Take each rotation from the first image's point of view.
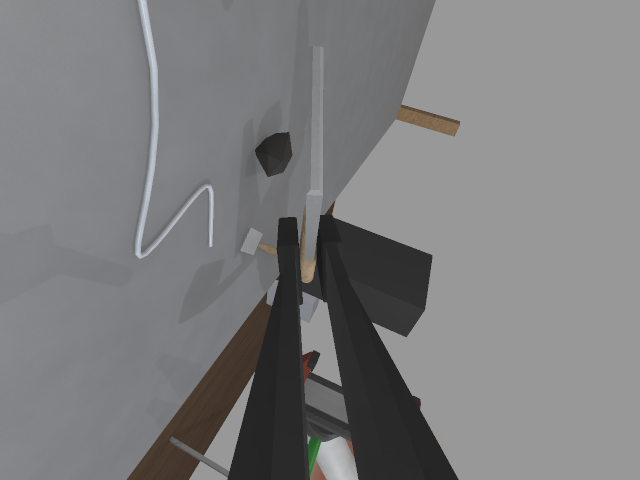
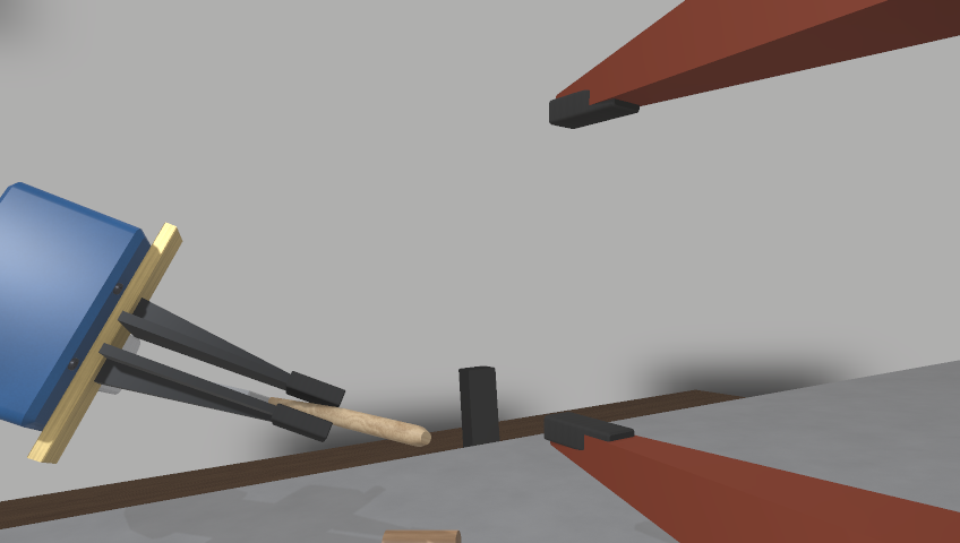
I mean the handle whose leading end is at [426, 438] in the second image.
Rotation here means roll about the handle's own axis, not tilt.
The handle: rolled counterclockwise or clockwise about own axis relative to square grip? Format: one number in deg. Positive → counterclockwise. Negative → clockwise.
-5.7
